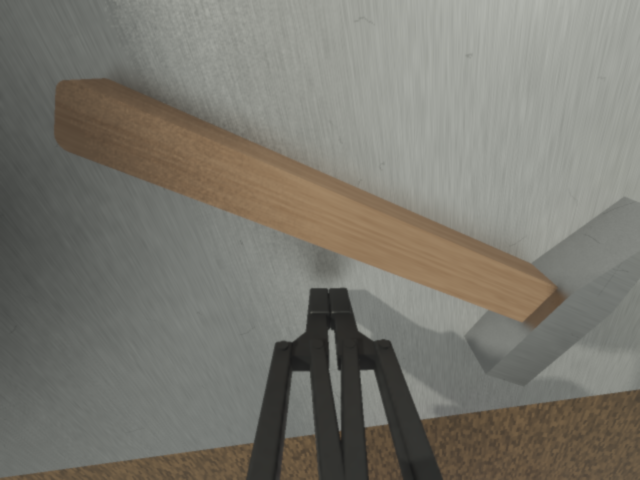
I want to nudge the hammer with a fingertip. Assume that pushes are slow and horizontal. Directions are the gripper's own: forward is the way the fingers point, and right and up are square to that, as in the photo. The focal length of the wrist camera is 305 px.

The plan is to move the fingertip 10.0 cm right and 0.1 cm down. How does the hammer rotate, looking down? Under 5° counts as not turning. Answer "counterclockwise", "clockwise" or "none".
clockwise
